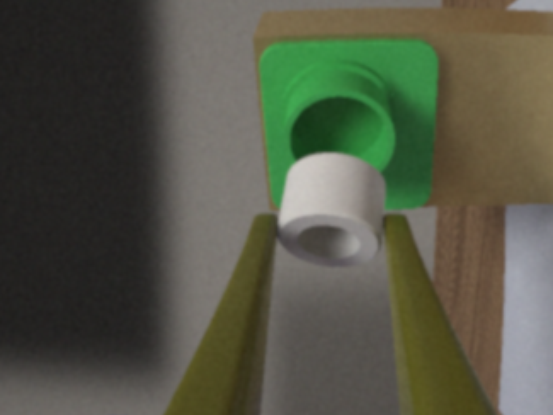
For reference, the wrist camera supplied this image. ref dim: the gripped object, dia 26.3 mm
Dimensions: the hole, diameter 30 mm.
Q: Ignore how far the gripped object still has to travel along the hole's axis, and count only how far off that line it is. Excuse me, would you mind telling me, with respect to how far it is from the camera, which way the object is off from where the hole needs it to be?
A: Too near the camera
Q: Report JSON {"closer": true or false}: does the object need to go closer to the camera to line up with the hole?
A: {"closer": false}
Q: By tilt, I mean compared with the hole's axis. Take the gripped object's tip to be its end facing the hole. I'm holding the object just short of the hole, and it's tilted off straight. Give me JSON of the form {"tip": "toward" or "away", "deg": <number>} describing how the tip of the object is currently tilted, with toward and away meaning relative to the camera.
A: {"tip": "toward", "deg": 21.4}
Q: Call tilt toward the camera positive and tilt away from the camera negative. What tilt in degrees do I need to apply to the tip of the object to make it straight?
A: -21.4°
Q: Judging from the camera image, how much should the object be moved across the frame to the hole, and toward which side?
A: 1.0 mm toward the right
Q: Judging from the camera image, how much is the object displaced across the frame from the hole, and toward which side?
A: 1.0 mm toward the left
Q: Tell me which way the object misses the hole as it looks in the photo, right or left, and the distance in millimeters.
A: Left, 1.0 millimeters
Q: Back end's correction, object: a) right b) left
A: a
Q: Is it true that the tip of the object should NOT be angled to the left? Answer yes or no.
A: no
